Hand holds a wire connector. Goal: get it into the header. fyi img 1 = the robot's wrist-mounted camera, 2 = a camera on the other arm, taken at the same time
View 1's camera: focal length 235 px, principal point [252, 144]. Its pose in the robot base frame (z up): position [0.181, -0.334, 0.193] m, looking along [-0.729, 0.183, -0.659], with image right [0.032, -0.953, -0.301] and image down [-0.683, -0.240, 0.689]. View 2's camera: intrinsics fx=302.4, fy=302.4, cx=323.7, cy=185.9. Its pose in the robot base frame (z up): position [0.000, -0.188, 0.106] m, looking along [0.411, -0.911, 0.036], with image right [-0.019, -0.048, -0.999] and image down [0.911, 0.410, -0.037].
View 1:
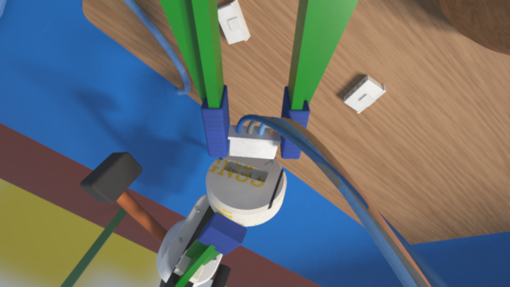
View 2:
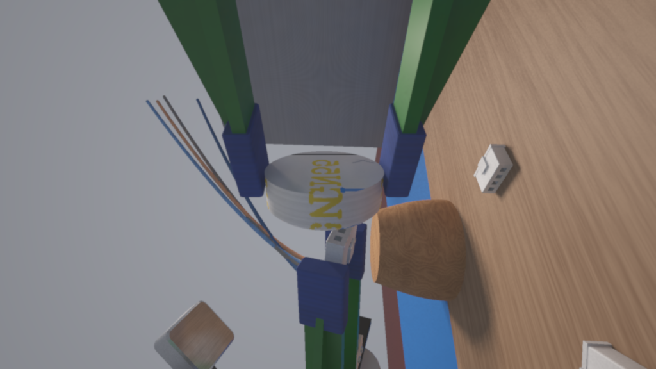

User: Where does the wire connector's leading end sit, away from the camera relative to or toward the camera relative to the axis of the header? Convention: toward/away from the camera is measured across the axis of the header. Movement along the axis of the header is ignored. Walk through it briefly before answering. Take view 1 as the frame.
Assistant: View 1: leading end at [251, 151], header at [246, 170]
View 2: leading end at [343, 227], header at [332, 204]
Let g be the gap along the axis, d the offset away from view 1's camera, and s the offset to the right in view 1
s ≈ 3.0 mm
In view 1 it looks 11.3 mm out along the axis: 0.61 g + 0.79 d - 0.01 s = 11.3
In view 2 it looks 10.5 mm out along the axis: 0.89 g + 0.14 d - 0.44 s = 10.5
Solving: g = 12.5 mm, d = 4.7 mm
Answer: away
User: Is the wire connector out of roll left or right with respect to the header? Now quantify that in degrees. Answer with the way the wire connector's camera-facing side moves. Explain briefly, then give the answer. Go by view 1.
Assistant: Across its leading end, its midline runs from [229, 150] to [273, 153]
Matched to the header, that would run from [231, 144] to [272, 159]
So it's rolled about 19° right
Answer: 19° right
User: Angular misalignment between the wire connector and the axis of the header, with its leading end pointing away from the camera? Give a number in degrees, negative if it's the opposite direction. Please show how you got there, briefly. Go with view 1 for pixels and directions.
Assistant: If it were straight, the wire connector would be seen about 43° from end-on
It's seen about 37° from end-on
Its back end leans 43 - 37 = 6° toward the camera, so its leading end points away from the camera
Answer: +6
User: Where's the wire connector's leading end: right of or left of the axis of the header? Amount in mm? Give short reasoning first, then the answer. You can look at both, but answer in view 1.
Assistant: Leading end at [251, 151], header at [246, 170]
Gap along the axis ≈ 12.7 mm
Pushed straight in, it lands at [251, 165]
Its miss has a component of 4.7 px right
Scale that way ≈ 1.57 px/mm
Offset = 4.7 / 1.57 = 3.0 mm
Answer: 3.0 mm right
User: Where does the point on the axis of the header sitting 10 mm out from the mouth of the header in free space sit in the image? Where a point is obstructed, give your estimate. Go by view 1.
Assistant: [246, 160]
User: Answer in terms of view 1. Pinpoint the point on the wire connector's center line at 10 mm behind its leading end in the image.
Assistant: [253, 141]
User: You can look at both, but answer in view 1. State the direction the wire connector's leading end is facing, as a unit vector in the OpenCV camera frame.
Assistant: [-0.09, 0.62, 0.78]
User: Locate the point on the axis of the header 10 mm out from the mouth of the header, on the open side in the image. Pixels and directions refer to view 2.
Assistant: [332, 223]
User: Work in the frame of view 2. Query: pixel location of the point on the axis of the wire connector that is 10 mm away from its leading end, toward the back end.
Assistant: [341, 243]
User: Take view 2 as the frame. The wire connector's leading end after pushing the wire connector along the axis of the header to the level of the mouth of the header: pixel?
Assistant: [344, 202]
